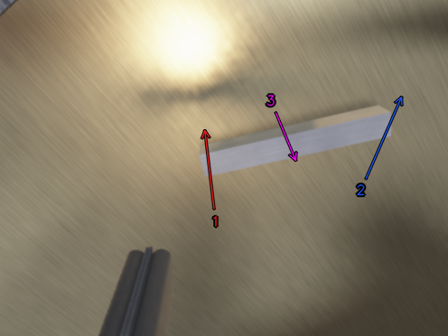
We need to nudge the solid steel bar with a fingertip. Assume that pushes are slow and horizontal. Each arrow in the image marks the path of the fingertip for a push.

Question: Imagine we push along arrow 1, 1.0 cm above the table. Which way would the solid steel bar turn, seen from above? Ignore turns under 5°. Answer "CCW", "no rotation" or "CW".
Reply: CW
